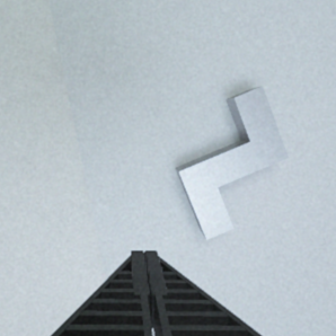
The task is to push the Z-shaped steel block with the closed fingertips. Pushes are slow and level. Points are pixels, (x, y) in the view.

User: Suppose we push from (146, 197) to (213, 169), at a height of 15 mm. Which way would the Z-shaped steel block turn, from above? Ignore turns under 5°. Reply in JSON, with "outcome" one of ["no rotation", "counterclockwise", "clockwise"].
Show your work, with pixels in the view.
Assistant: In the view, it goes mostly right.
The center of mass is at (229, 163).
The push's line passes through the center of mass.
Pushing right, through the center of mass, slides it with almost no turn.
Answer: {"outcome": "no rotation"}
